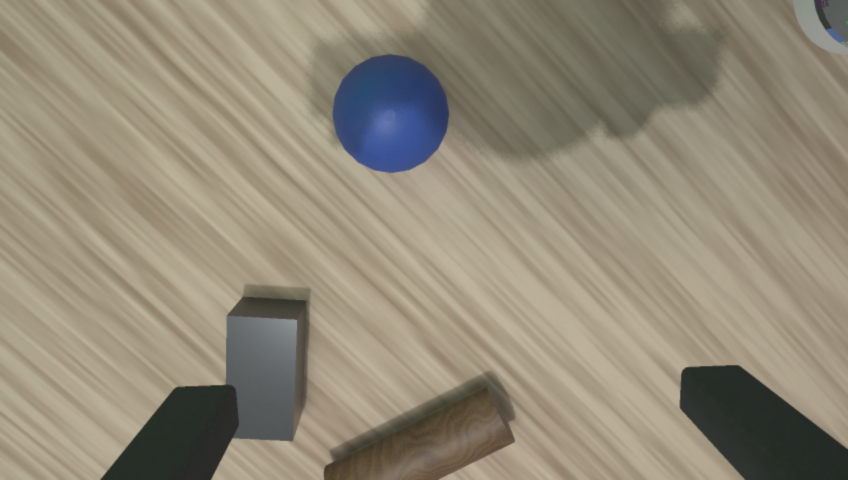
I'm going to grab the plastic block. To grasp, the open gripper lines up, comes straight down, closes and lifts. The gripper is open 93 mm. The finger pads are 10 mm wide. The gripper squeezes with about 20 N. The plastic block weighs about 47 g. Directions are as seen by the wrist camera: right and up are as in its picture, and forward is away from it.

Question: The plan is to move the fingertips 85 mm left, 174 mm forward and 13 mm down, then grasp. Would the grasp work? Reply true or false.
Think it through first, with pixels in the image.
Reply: Open fingertips: [162, 340] and [359, 333]
Their height above the table: 7 mm
Way in: clear.
The fingers overlap it by 22 mm from their tips.
Width at the pads: 30 mm
Once gripped, the pads press on it head-on.
Weight: about 47 g
Center of mass: [267, 367], 12 mm horizontally from the middle of where it's gripped
The pads can hold that.
Answer: true
